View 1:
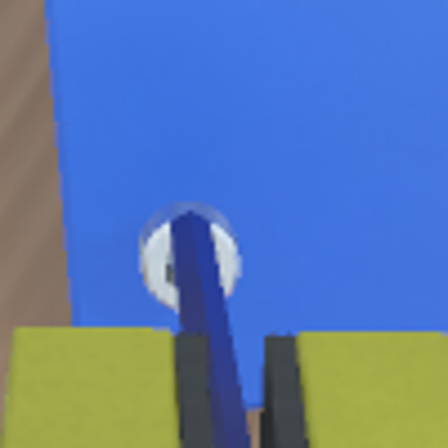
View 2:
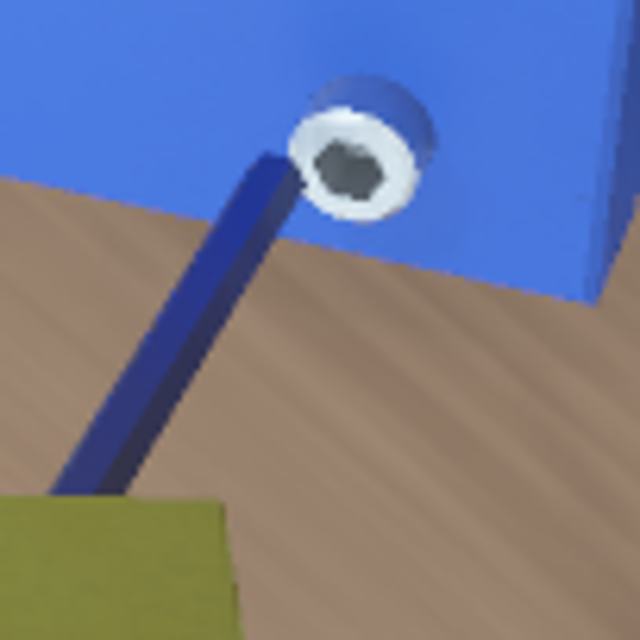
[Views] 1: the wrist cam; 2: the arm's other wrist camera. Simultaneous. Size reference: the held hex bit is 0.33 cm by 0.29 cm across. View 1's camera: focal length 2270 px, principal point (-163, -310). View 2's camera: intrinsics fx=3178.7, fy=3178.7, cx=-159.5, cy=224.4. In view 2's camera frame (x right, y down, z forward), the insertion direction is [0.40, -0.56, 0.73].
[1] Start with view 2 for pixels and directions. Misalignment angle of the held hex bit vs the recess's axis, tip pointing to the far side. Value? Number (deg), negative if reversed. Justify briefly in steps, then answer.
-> If it were straight, the held hex bit would be seen about 39° from end-on
It's seen about 39° from end-on
Its tail end leans 39 - 39 = 0°
Final answer: 0
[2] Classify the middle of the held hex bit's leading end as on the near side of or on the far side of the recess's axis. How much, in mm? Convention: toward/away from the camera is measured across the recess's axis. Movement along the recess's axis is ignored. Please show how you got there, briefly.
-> View 2: tip at (278, 175), recess at (349, 170)
View 1: tip at (190, 232), recess at (190, 267)
Let g be the gap along the axis, d the offset away from view 2's camera, and s the offset to the right in view 2
s ≈ -3.2 mm
In view 2 it looks 1.9 mm out along the axis: 0.61 g + 0.79 d + 0.01 s = 1.9
In view 1 it looks 0.3 mm across the axis (right is positive): -0.91 d - 0.41 s = 0.3
Solving: g = 1.7 mm, d = 1.1 mm
Final answer: 1.1 mm to the far side
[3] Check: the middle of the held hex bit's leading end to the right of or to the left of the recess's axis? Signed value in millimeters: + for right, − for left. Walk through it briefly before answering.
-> Tip at (278, 175), recess at (349, 170)
Gap along the axis ≈ 1.9 mm
Pushed straight in, it lands at (288, 156)
Its miss has a component of 59.9 px left
Scale that way ≈ 18.9 px/mm
Offset = 59.9 / 18.9 = 3.2 mm
Final answer: -3.2
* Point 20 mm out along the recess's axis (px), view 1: (208, 383)
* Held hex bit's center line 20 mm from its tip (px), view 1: (206, 338)
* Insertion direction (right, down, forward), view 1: [0.10, -0.12, 0.99]
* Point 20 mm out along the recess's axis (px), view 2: (230, 394)
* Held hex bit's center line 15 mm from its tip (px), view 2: (179, 338)
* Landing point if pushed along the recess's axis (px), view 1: (188, 223)
